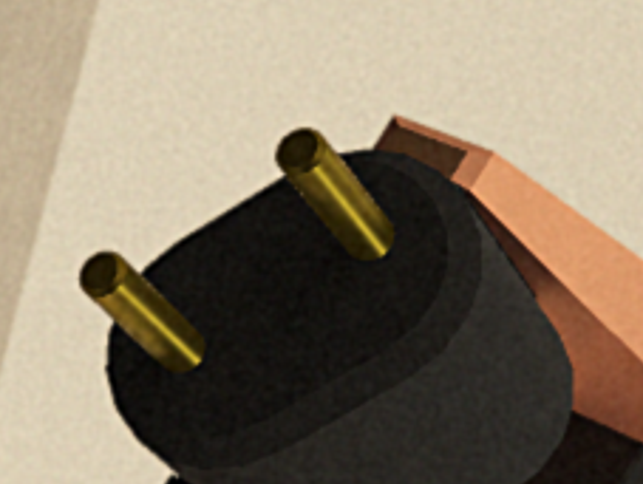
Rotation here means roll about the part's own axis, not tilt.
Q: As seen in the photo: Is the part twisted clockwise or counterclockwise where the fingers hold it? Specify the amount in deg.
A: clockwise, 31°
